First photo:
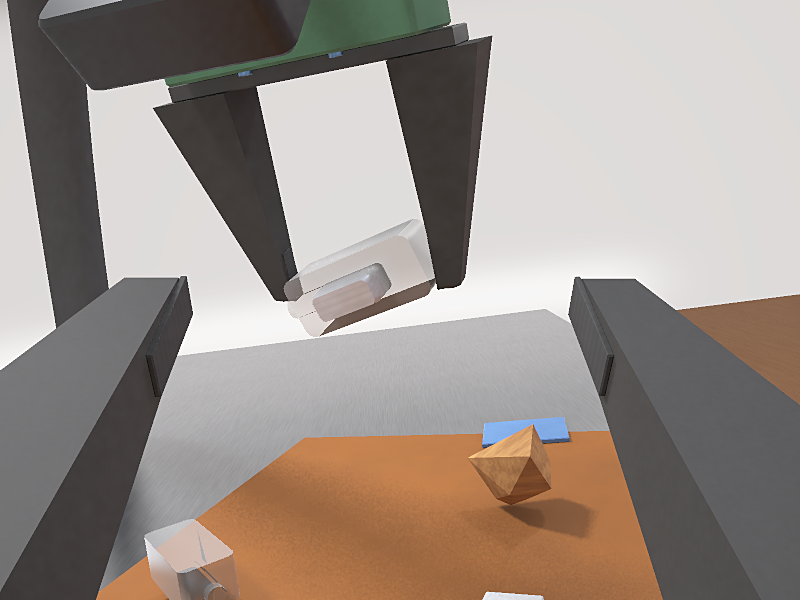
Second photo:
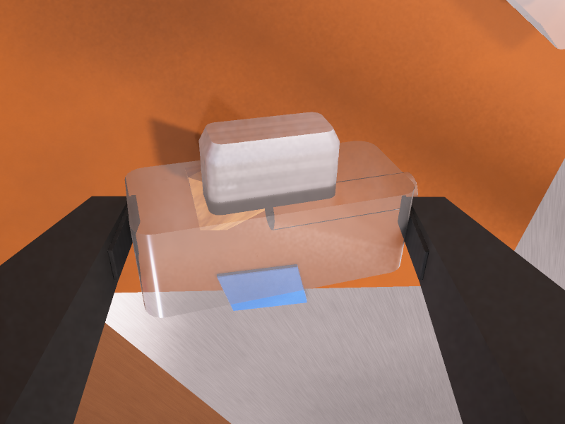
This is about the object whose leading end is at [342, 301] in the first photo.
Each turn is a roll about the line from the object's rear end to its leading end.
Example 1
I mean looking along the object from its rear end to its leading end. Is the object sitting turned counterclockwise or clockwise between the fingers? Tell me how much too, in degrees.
clockwise, 16°
